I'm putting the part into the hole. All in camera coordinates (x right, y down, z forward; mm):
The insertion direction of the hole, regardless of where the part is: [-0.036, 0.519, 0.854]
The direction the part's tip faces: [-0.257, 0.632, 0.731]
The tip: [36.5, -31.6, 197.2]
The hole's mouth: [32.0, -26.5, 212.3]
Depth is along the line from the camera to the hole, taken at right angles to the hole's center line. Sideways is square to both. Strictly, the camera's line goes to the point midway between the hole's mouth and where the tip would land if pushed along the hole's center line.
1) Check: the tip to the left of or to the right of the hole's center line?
Right
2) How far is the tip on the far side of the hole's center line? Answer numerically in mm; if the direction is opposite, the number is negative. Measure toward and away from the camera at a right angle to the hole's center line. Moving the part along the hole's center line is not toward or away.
-2.1
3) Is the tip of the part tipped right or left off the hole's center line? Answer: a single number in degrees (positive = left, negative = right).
10
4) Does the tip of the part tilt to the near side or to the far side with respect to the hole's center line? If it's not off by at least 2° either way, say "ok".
Near side
